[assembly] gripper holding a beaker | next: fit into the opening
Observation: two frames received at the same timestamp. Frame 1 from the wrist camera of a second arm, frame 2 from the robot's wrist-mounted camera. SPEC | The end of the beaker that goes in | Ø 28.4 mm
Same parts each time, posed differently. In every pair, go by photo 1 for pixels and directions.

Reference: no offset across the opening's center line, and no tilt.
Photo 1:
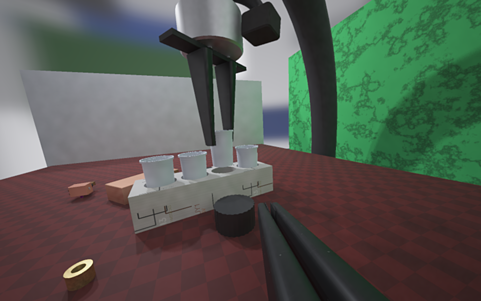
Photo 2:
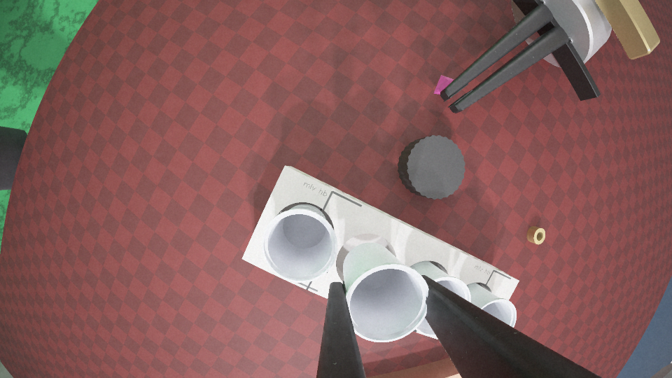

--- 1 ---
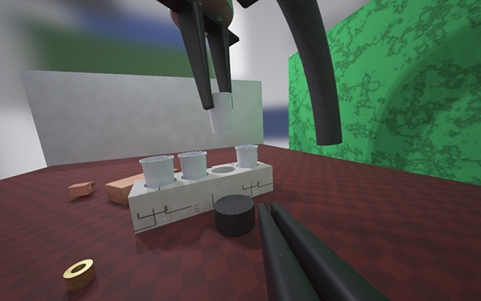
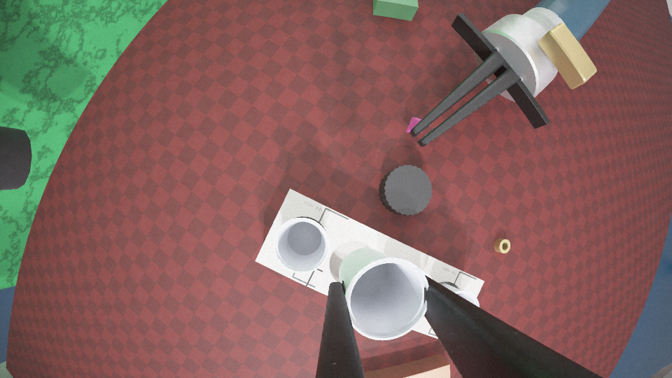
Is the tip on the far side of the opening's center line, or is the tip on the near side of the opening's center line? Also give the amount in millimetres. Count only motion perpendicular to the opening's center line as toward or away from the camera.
3.1 mm to the near side

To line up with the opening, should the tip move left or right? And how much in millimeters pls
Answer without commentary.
4.0 mm left

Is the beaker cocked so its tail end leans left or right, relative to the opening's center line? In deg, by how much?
3° left

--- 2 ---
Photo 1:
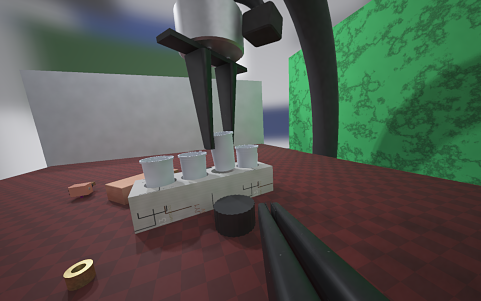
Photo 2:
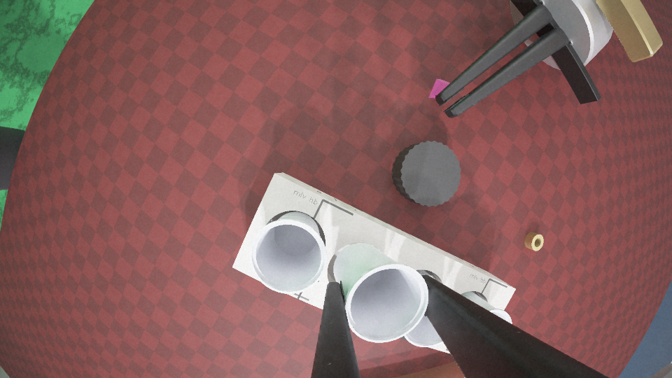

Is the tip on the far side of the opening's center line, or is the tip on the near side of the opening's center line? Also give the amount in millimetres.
2.6 mm to the near side

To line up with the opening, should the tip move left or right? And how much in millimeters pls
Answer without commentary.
3.1 mm left

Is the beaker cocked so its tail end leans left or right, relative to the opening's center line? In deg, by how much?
4° left

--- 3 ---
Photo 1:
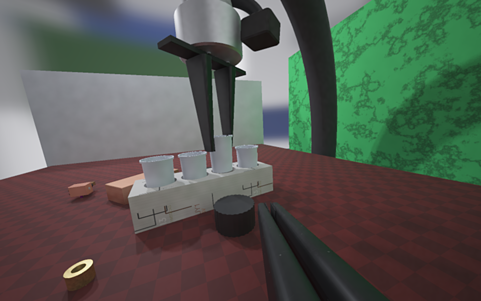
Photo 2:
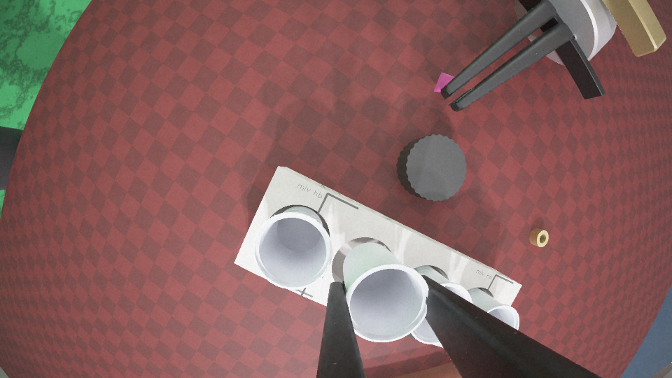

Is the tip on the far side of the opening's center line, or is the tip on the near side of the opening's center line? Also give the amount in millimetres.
2.3 mm to the near side

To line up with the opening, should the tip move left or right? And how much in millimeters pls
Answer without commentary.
1.6 mm right

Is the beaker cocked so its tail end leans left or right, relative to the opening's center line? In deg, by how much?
0°
